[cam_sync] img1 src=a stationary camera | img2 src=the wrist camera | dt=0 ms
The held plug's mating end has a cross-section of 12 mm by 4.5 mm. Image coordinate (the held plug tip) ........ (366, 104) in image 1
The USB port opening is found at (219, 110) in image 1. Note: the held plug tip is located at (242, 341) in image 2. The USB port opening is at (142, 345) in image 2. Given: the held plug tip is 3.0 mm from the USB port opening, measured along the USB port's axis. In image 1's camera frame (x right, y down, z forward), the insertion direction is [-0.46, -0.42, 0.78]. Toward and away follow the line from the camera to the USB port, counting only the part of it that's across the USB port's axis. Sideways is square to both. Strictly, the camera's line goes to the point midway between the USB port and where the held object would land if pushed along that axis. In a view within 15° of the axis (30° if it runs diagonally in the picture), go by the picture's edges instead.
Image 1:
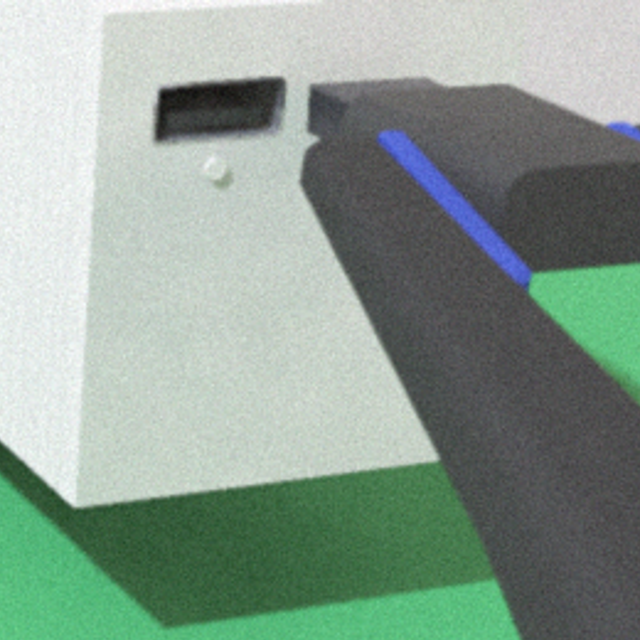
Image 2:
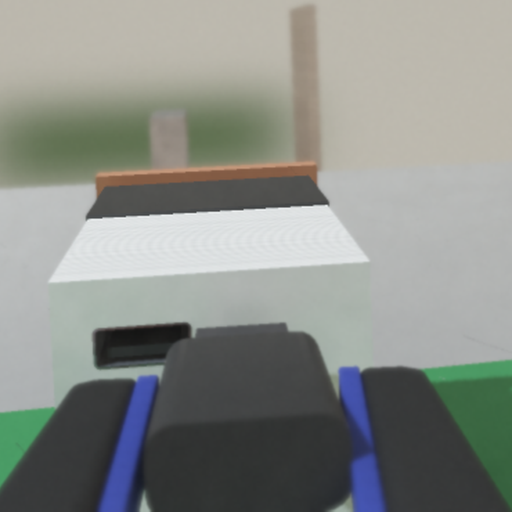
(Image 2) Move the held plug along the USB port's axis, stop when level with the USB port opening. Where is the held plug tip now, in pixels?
(241, 334)
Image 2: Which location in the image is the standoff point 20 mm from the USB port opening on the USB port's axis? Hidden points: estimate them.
(130, 407)
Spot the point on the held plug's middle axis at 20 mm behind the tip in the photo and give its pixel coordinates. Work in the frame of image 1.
(476, 156)
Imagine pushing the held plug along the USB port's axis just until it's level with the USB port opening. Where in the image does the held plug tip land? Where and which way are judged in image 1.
(350, 95)
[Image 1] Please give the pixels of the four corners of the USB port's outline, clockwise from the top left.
(157, 87), (283, 79), (279, 132), (154, 142)
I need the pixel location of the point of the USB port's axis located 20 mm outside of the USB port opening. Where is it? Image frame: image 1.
(326, 179)
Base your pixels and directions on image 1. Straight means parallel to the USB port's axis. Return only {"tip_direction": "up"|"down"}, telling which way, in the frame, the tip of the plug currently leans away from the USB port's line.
{"tip_direction": "down"}
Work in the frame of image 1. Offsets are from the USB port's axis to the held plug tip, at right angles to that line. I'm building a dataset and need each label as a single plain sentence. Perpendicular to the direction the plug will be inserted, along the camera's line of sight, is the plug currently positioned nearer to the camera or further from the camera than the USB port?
It is positioned further from the camera.
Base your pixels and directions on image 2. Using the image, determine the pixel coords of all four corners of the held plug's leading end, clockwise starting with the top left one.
(195, 327), (286, 321), (288, 355), (197, 362)
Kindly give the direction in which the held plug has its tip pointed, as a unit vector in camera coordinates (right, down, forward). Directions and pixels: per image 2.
[-0.08, 0.01, 1.00]
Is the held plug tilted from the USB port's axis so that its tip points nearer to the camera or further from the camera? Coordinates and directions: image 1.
Further
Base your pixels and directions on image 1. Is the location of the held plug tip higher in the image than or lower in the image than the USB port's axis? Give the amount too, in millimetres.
7 mm higher
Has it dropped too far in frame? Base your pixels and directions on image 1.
No
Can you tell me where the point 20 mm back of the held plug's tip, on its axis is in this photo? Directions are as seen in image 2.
(245, 391)
